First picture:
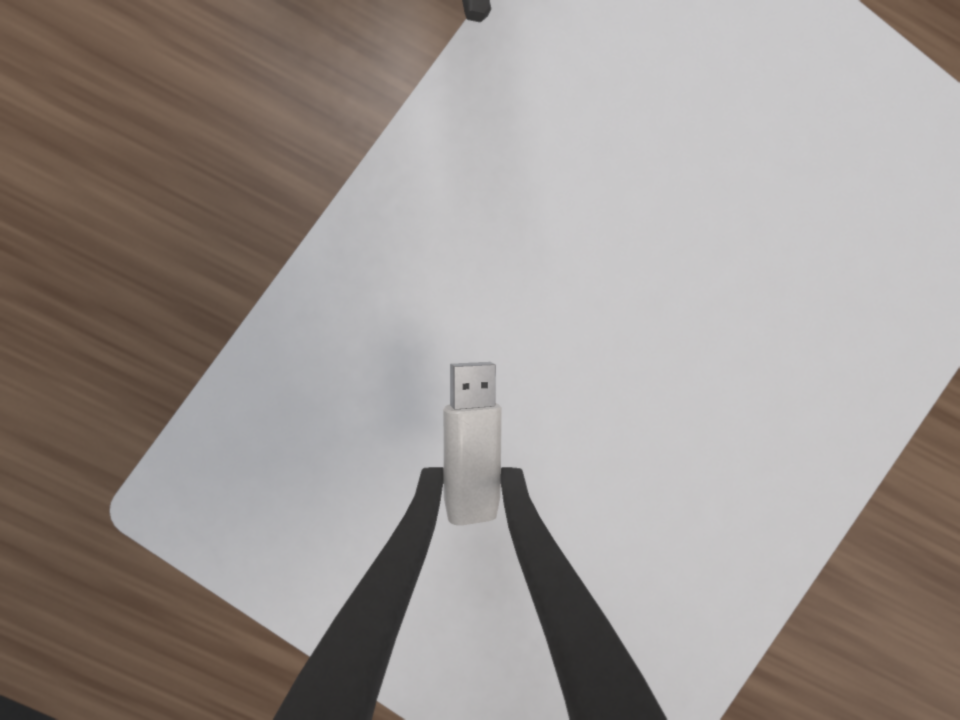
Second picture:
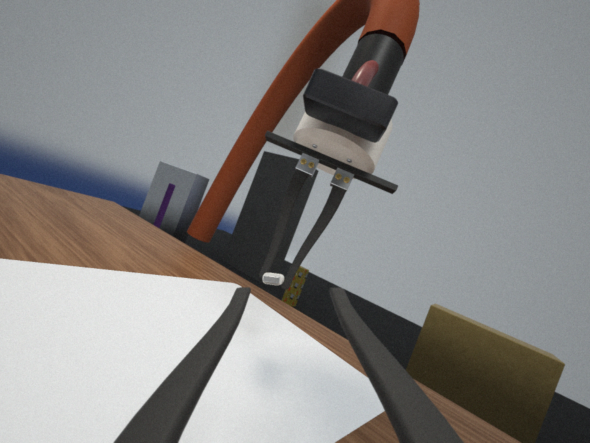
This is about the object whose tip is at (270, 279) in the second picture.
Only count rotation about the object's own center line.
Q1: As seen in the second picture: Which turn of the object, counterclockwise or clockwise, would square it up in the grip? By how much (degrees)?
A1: 18° clockwise
